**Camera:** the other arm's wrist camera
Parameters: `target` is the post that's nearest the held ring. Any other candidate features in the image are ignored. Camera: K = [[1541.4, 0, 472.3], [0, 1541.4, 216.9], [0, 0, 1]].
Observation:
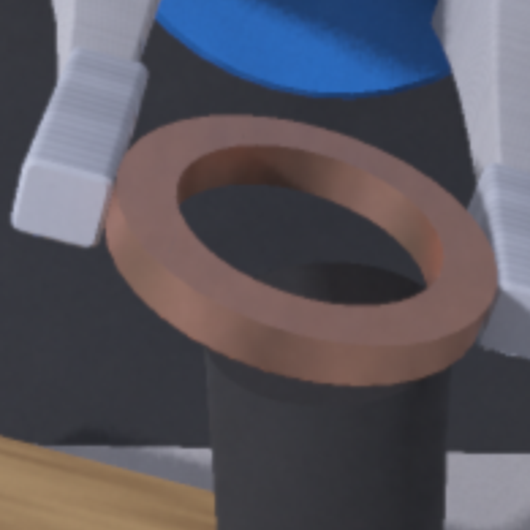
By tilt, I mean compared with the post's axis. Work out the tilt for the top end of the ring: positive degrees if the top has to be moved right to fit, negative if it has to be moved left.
-17°
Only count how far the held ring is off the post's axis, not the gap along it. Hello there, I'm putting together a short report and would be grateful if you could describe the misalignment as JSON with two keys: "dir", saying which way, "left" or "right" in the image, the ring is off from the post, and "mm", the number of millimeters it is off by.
{"dir": "left", "mm": 3}
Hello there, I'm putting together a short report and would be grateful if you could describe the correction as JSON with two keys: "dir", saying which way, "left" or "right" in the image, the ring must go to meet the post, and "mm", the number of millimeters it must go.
{"dir": "right", "mm": 3}
